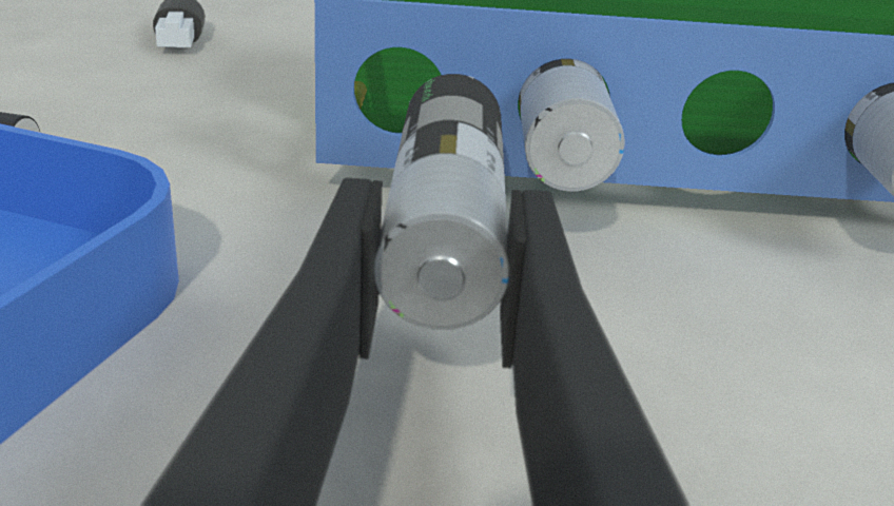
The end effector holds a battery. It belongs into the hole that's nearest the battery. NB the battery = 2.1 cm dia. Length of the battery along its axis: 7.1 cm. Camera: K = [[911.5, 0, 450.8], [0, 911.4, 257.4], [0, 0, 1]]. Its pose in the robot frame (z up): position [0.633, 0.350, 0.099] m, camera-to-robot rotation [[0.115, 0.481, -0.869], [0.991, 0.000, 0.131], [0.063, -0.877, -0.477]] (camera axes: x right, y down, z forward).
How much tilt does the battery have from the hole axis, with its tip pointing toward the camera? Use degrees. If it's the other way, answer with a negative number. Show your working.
If it were straight, the battery would be seen about 20° from end-on
It's seen about 20° from end-on
Its back end leans 20 - 20 = 0°
Answer: 0

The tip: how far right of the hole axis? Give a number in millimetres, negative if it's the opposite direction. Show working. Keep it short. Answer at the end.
Tip at (453, 119), hole at (399, 92)
Gap along the axis ≈ 16.4 mm
Pushed straight in, it lands at (455, 95)
Its miss has a component of 56.0 px right
Scale that way ≈ 4.21 px/mm
Offset = 56.0 / 4.21 = 13.3 mm
Answer: 13.3

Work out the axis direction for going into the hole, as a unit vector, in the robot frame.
[-0.99, 0.14, 0.00]

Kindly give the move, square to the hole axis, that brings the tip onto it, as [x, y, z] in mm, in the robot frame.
[-1.9, -13.2, -0.3]

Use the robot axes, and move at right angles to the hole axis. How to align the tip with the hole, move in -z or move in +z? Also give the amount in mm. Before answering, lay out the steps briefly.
Move right ≈ -13.3 mm, along [0.14, 0.99, -0.09]
Move away from the camera ≈ 1.5 mm, along [-0.01, -0.09, -1.00]
z: -13.3 × -0.09 + 1.5 × -1.0 = -0.3 mm
Answer: -z, 0.3 mm

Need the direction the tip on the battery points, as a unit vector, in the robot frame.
[-0.99, 0.15, 0.00]

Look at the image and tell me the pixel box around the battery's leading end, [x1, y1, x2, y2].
[407, 73, 501, 162]

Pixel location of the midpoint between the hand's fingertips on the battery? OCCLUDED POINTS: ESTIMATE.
(443, 247)

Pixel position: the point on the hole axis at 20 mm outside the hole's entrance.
(392, 121)
